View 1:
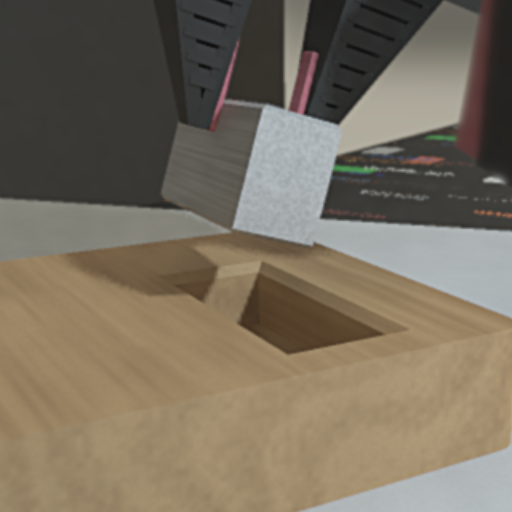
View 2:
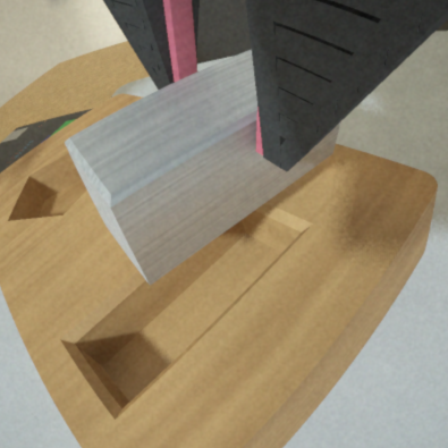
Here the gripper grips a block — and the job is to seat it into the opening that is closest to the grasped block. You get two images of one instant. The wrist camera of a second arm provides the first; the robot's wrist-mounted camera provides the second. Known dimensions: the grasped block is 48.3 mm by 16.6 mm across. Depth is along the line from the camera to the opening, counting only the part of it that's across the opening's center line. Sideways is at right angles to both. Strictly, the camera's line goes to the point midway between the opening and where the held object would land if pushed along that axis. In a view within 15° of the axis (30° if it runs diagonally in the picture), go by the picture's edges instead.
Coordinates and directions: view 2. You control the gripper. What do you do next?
Tilt the block's top 7° left and 15° away from the camera, pivoting on its bottom. Turn it 7° counterclockwise, as seen from its top. Shift the block 16.3 mm left and 8.2 mm toward the camera. Then slide it straight in.
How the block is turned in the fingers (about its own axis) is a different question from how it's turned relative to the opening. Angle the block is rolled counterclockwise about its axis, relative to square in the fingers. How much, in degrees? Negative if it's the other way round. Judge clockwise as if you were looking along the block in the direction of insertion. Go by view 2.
-7
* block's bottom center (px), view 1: [228, 221]
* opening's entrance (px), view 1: [272, 300]
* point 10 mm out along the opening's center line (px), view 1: [272, 250]
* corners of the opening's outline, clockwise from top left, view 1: [170, 276], [258, 263], [395, 328], [292, 349]
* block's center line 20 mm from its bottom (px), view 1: [252, 128]
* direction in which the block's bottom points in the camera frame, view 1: [-0.25, 0.97, 0.07]
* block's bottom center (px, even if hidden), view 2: [226, 189]
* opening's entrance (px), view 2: [183, 285]
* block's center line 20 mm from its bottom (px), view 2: [222, 111]
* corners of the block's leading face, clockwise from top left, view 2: [113, 228], [280, 124], [326, 156], [152, 281]
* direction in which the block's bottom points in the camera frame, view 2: [-0.01, 0.59, 0.81]
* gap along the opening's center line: 12.4 mm
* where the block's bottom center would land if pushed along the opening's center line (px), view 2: [240, 230]
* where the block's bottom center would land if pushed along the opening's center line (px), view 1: [229, 278]
